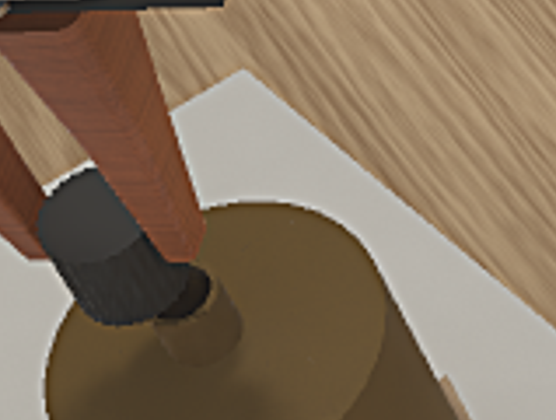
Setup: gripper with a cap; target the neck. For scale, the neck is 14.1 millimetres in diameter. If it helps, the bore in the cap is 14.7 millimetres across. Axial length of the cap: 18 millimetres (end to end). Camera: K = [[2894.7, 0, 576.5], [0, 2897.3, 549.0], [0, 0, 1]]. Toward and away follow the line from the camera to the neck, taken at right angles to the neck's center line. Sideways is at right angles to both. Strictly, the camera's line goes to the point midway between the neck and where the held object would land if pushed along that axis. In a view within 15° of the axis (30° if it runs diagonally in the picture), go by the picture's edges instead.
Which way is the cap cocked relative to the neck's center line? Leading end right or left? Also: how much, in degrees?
2° left
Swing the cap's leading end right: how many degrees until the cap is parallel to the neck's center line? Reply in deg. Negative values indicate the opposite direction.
2
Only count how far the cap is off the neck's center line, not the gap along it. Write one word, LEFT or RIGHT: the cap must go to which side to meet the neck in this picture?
RIGHT
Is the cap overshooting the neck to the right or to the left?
left
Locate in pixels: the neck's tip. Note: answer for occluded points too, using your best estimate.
(179, 293)
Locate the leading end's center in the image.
(133, 276)
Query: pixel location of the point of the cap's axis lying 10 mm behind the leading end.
(112, 241)
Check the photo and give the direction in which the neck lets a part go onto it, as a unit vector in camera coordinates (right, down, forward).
[0.26, 0.52, 0.81]
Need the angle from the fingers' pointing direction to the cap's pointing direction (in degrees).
5
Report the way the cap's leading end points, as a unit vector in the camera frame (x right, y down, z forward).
[0.22, 0.51, 0.83]
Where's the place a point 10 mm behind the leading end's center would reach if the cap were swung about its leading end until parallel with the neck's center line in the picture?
(109, 240)
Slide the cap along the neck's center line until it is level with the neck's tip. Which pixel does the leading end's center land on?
(147, 299)
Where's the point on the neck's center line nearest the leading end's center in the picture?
(165, 270)
